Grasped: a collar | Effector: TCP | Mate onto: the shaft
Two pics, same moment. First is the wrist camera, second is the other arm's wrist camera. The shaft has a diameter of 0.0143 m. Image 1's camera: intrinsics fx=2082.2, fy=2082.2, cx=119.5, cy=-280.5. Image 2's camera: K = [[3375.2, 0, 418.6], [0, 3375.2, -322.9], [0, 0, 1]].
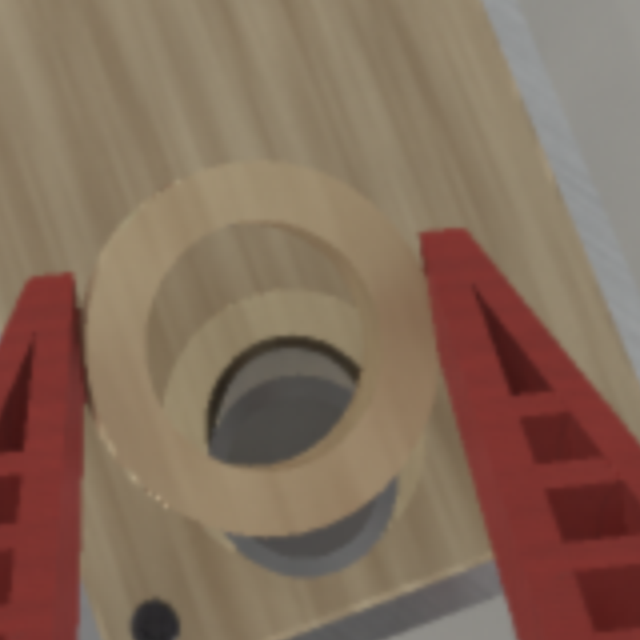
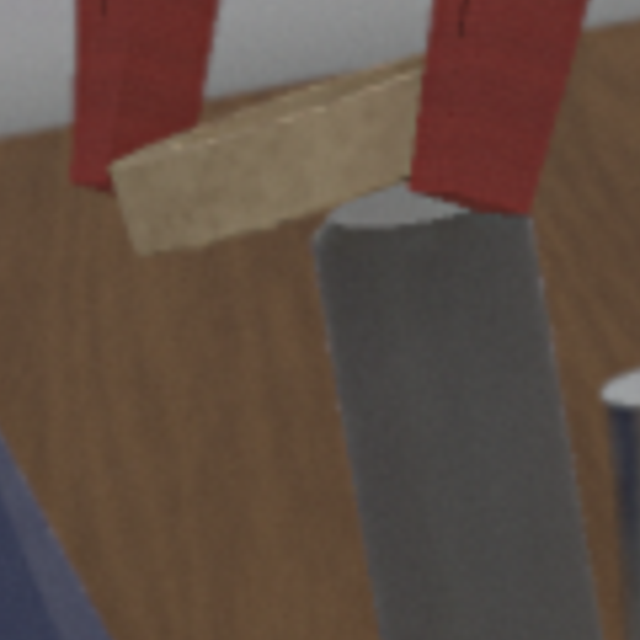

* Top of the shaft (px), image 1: [301, 477]
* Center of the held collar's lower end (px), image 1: [249, 343]
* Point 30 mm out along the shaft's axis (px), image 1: [310, 526]
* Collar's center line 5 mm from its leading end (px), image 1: [262, 344]
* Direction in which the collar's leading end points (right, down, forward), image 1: [-0.13, 0.28, 0.95]
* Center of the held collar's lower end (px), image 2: [333, 187]
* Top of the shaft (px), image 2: [416, 201]
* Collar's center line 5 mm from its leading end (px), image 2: [308, 109]
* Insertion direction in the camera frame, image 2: [0.17, 0.98, 0.08]
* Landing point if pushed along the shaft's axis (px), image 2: [344, 248]
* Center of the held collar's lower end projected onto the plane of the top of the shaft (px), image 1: [250, 341]
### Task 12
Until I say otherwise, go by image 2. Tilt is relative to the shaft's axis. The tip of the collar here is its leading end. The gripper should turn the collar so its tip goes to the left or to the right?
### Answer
So the tip goes to the left.
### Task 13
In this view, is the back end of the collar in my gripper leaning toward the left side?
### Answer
Yes
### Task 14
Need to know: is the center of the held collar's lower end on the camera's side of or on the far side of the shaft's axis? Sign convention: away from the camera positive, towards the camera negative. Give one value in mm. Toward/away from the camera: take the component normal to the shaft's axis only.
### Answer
-9.0
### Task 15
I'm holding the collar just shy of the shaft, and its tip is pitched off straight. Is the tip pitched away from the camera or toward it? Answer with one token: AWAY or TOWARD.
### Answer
TOWARD
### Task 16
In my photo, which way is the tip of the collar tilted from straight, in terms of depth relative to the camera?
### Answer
Toward the camera
